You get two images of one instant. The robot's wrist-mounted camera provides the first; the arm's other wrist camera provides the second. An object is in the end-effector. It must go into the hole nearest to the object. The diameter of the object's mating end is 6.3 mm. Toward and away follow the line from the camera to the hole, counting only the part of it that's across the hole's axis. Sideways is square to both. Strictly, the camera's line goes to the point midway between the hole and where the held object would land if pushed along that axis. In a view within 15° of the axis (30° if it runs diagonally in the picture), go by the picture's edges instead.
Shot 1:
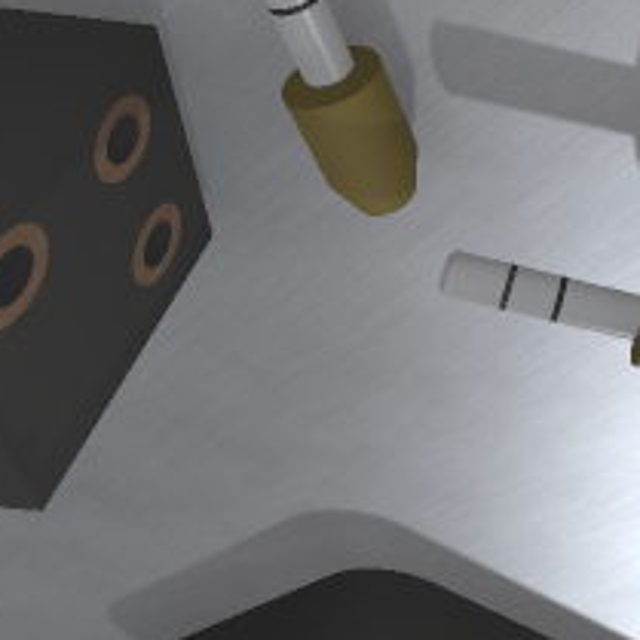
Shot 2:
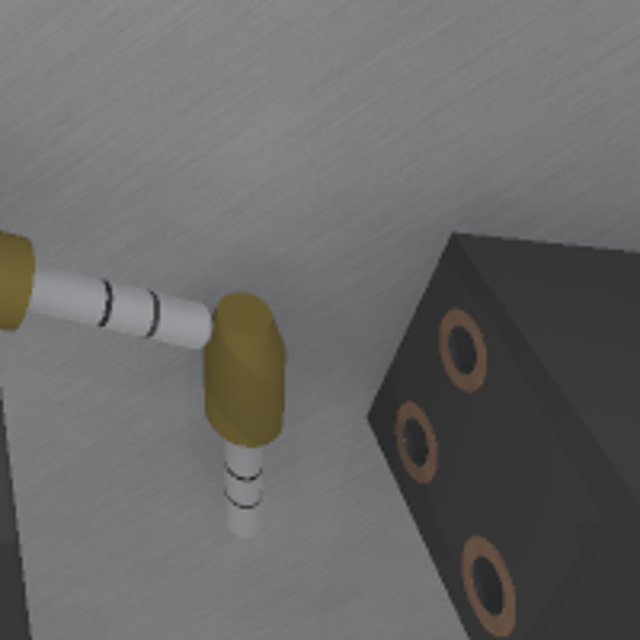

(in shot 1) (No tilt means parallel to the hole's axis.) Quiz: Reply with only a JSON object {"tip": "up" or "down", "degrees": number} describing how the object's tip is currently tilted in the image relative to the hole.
{"tip": "up", "degrees": 7}
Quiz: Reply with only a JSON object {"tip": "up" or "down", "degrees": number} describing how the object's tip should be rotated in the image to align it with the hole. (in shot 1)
{"tip": "down", "degrees": 7}
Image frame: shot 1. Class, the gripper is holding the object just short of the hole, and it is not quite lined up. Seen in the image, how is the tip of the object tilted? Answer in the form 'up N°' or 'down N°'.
up 7°
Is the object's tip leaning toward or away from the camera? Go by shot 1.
It's leaning toward the camera.
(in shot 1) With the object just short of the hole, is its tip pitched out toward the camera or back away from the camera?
Out toward the camera
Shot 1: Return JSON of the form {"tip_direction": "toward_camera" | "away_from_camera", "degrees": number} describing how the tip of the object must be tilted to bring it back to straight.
{"tip_direction": "away_from_camera", "degrees": 8}
